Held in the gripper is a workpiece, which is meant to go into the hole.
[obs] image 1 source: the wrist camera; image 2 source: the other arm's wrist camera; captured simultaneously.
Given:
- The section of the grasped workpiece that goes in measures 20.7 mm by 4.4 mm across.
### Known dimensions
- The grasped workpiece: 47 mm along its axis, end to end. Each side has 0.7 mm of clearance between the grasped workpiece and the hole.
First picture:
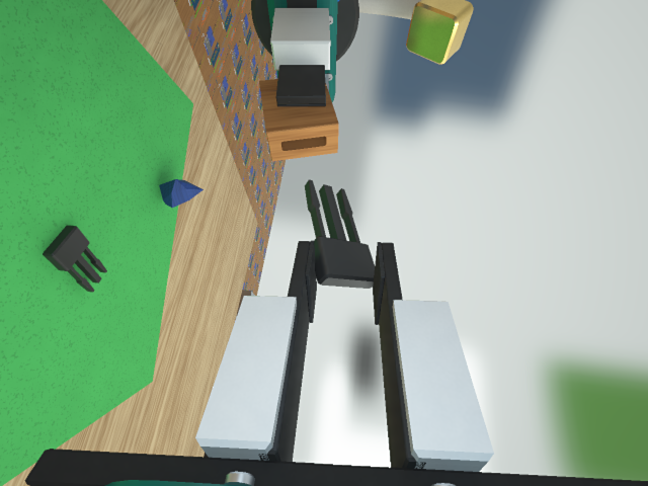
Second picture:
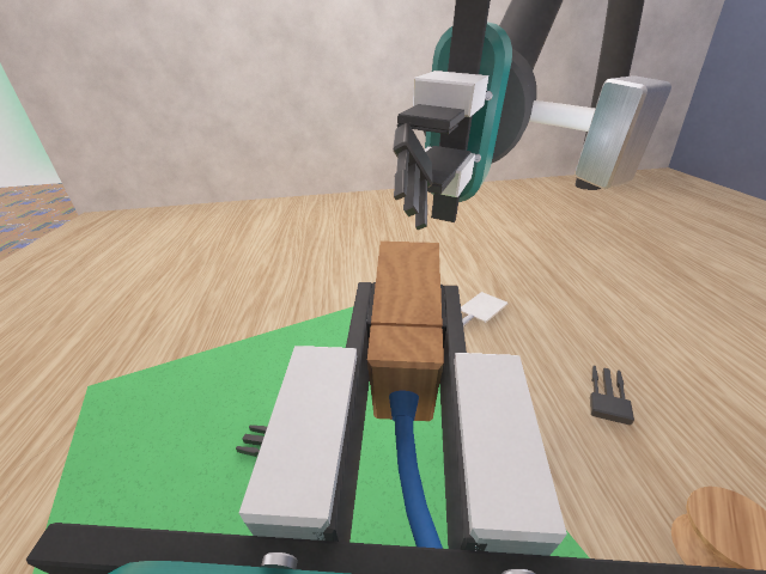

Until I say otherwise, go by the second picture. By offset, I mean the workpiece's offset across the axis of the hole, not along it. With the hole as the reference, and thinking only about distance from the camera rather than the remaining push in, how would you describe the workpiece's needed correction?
Further from the camera
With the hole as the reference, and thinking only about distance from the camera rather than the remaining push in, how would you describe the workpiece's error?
Closer to the camera than the target
